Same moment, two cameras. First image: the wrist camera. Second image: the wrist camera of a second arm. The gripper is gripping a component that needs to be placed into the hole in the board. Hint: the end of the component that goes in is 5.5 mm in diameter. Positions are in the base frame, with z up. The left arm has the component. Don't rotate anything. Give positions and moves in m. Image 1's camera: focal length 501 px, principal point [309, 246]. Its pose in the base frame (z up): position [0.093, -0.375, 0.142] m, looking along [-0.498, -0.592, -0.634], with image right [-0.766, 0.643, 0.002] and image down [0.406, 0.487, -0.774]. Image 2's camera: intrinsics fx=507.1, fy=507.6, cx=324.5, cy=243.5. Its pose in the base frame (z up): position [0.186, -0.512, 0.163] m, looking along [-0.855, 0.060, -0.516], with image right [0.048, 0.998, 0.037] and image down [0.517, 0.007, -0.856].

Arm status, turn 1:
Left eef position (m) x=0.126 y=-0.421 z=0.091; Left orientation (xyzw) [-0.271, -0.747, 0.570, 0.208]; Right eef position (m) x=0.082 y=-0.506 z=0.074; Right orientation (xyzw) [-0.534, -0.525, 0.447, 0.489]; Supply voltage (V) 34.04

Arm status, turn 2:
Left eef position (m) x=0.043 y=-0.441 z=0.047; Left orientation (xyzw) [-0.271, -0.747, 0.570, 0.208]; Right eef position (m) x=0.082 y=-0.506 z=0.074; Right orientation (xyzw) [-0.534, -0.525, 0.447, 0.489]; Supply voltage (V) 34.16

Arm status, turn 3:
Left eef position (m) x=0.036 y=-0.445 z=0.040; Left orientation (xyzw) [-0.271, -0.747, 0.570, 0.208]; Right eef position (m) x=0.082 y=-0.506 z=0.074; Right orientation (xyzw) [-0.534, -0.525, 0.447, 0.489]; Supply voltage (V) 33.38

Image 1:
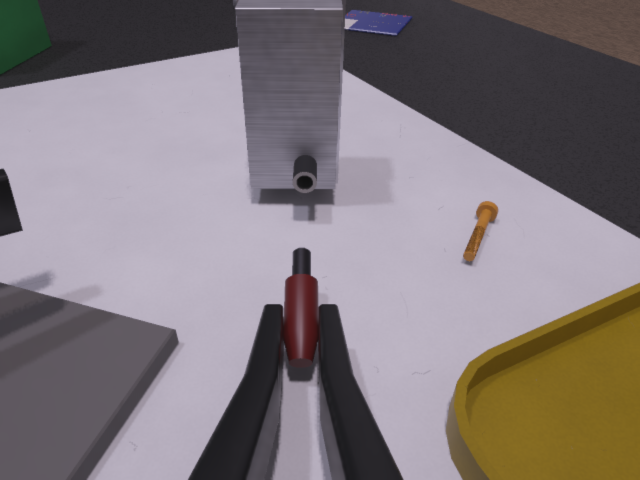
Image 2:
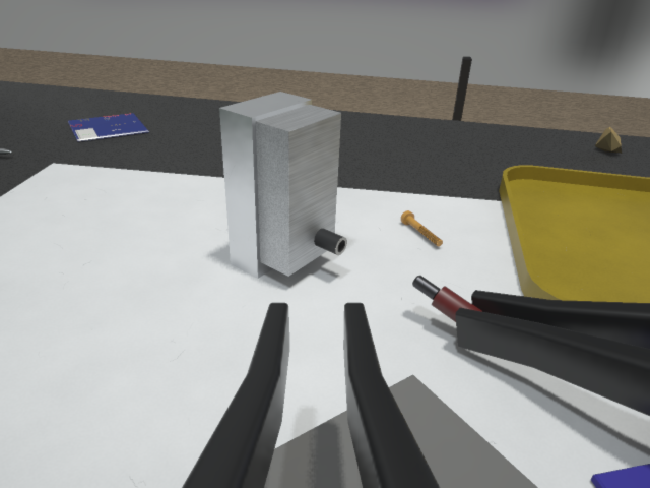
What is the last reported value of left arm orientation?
[-0.271, -0.747, 0.570, 0.208]
